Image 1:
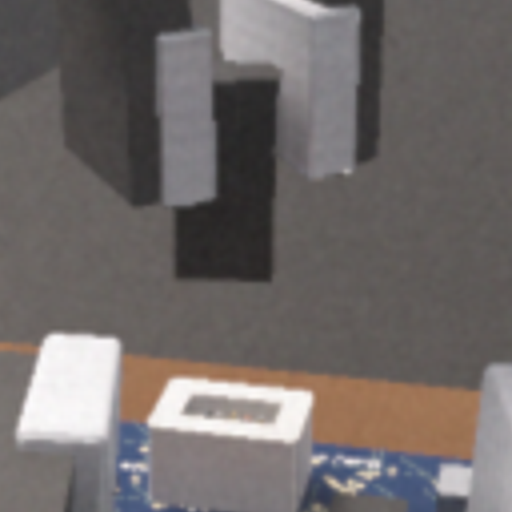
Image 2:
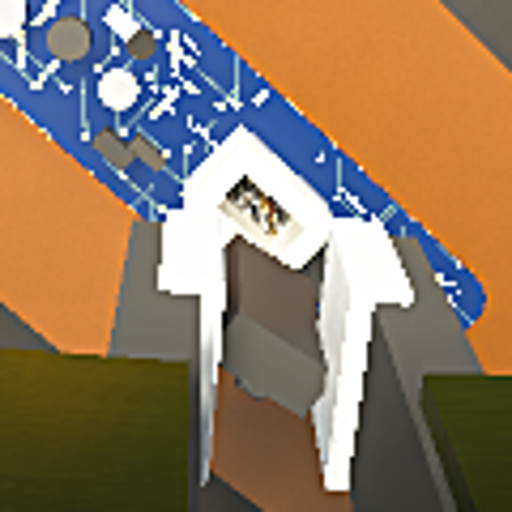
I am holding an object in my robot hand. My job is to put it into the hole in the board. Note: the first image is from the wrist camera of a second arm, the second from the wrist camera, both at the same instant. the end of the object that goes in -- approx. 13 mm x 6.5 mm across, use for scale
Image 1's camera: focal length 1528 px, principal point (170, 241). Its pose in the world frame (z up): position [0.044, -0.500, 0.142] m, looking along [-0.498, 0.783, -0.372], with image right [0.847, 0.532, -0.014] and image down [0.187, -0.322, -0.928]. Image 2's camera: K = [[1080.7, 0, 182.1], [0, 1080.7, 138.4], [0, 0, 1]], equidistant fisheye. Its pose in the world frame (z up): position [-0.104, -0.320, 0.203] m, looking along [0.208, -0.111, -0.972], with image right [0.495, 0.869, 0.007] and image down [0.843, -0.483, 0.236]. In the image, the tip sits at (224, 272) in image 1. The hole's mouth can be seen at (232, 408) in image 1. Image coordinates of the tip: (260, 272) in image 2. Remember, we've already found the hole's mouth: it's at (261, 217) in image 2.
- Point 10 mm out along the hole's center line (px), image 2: (266, 238)
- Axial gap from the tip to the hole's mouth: 21.6 mm
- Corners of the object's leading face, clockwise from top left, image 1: (179, 260), (274, 263), (271, 284), (174, 281)
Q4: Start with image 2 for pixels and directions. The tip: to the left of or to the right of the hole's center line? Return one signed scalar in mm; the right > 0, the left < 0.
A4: -2.0
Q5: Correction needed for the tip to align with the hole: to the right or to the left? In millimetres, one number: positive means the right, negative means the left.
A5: +2.0
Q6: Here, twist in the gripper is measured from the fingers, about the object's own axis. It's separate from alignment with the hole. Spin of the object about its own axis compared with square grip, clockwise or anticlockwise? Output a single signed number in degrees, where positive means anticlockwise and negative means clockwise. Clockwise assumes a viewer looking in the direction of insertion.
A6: -31
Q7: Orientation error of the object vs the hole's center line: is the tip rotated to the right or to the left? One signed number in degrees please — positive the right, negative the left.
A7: +2
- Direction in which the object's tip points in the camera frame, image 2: [0.02, -0.27, 0.96]
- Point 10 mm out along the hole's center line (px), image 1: (232, 344)
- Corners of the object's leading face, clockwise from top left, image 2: (236, 229), (311, 279), (283, 313), (209, 265)
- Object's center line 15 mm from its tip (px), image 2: (265, 317)
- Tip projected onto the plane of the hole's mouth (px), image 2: (250, 224)
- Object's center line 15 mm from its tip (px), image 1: (224, 168)
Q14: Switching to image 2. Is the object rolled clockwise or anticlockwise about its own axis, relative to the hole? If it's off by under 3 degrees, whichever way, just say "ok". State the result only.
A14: Anticlockwise
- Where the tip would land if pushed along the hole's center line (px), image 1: (225, 415)
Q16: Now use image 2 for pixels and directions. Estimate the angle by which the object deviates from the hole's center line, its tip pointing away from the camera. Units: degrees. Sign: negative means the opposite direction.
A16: -2
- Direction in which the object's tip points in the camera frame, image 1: [0.02, 0.91, 0.41]
